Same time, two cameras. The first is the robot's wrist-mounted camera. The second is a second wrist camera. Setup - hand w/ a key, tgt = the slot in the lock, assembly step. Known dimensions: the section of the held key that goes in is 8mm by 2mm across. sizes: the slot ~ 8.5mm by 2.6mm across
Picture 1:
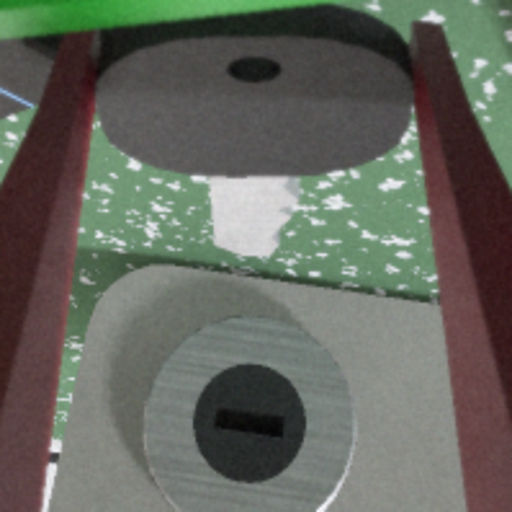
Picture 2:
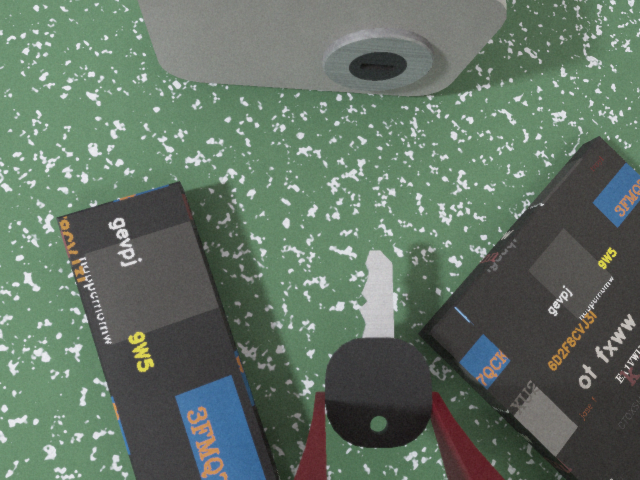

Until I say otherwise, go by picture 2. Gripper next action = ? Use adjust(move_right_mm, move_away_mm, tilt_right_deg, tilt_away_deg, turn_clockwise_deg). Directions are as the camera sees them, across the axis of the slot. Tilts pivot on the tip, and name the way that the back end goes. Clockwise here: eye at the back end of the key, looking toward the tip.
adjust(1.5, -6.0, 0, 0, 8)
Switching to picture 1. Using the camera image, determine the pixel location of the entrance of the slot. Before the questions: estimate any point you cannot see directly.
(249, 421)
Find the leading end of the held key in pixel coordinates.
(256, 246)
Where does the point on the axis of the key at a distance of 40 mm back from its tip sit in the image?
(254, 49)
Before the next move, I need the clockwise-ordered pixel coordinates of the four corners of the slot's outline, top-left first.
(217, 405), (285, 416), (282, 438), (213, 427)
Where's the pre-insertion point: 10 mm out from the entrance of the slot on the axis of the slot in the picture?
(249, 401)
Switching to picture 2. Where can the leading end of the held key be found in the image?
(374, 251)
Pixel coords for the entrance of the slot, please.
(377, 67)
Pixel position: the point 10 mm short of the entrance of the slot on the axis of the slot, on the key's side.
(378, 106)
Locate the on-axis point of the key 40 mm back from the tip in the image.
(378, 425)
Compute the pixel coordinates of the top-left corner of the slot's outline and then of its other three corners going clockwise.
(361, 63), (396, 65), (393, 70), (359, 68)
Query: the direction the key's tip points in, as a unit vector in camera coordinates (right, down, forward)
[-0.01, -0.99, 0.15]
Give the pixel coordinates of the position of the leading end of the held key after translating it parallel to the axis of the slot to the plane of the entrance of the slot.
(371, 79)
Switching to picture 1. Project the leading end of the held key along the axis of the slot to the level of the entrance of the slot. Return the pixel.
(256, 370)
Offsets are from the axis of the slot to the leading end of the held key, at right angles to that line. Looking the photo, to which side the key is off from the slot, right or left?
Right
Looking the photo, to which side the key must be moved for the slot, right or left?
Left
